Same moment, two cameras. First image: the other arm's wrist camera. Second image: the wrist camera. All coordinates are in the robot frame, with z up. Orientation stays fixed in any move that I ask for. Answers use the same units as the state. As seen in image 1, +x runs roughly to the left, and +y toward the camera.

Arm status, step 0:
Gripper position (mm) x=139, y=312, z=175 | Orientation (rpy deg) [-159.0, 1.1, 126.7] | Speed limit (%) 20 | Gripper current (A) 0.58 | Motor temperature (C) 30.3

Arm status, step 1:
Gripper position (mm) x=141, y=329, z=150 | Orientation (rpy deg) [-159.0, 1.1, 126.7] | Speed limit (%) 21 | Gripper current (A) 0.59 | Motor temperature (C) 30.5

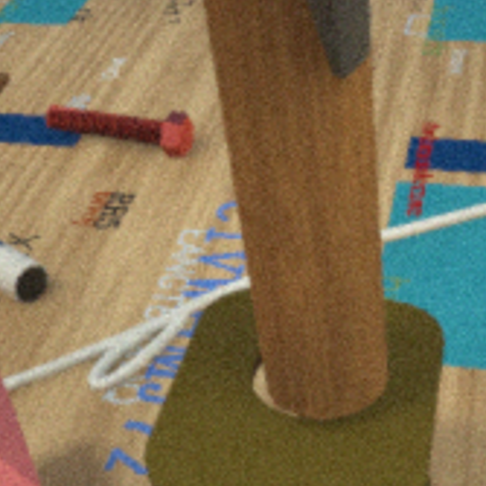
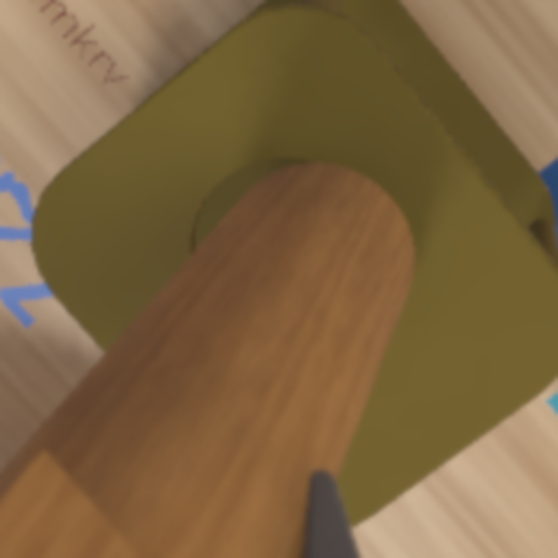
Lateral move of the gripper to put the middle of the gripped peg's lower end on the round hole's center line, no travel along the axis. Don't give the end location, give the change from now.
x=3, y=-4, z=0
